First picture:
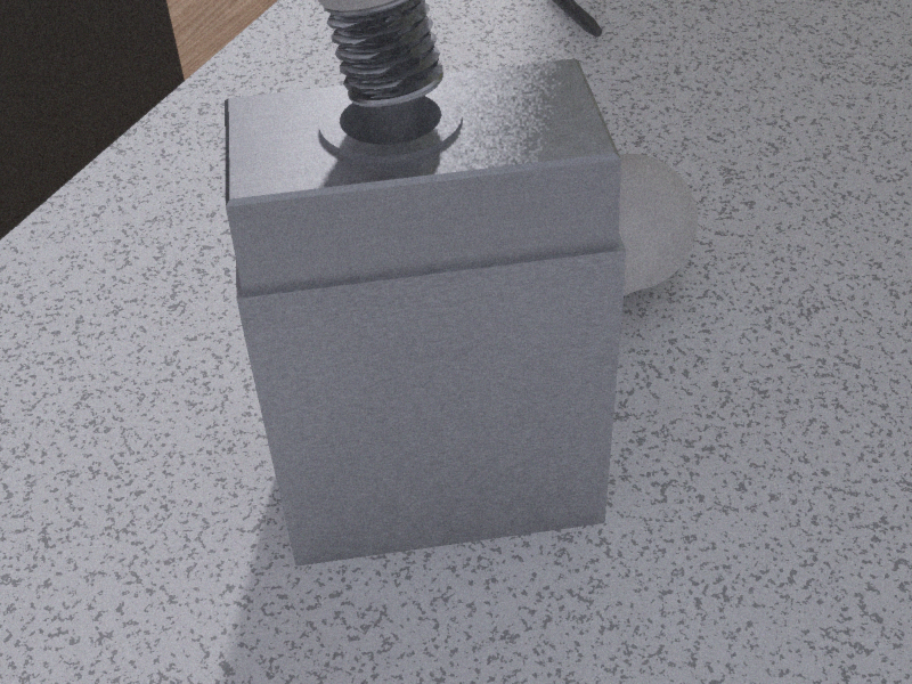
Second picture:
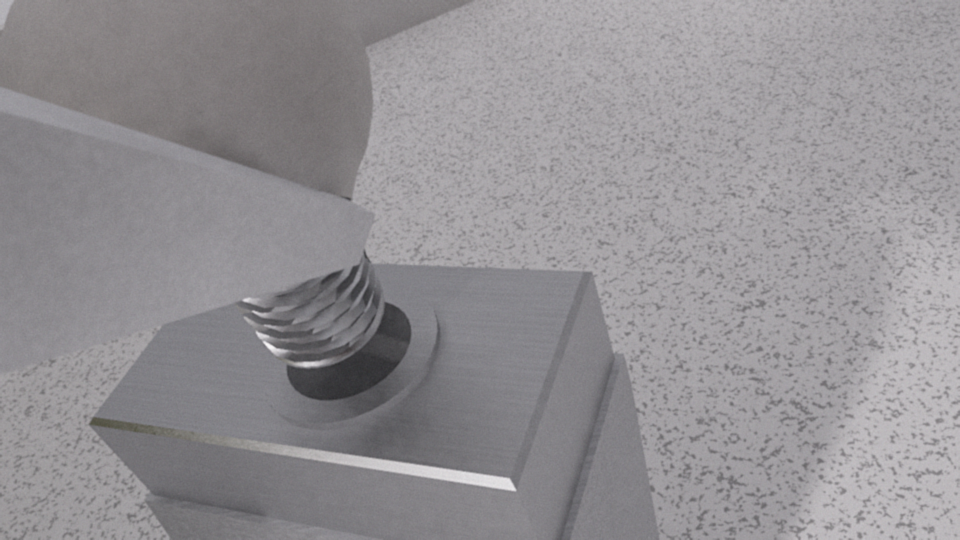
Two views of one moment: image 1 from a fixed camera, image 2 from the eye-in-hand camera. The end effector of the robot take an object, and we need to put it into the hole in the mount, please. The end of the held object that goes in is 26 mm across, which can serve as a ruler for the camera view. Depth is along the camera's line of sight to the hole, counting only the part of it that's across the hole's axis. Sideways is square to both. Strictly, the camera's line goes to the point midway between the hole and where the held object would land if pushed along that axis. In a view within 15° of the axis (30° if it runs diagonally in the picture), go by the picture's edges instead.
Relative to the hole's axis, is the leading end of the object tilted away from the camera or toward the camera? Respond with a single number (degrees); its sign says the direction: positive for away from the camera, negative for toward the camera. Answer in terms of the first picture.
-8
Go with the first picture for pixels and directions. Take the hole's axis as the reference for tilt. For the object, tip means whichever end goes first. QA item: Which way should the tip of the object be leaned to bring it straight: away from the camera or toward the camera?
The tip should be leaned 8° away from the camera.
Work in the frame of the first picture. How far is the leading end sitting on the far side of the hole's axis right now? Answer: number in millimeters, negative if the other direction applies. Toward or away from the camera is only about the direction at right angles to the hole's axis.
-0.5
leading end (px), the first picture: (396, 87)
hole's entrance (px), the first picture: (390, 117)
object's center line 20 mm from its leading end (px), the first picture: (377, 13)
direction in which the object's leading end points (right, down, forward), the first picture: [0.21, 0.82, 0.54]
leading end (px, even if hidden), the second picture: (324, 315)
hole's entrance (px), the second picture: (348, 347)
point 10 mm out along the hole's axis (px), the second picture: (329, 313)
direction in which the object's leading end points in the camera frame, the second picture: [0.19, 0.60, 0.78]
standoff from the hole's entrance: 8.8 mm
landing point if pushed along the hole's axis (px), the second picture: (340, 344)
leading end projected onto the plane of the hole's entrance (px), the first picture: (399, 117)
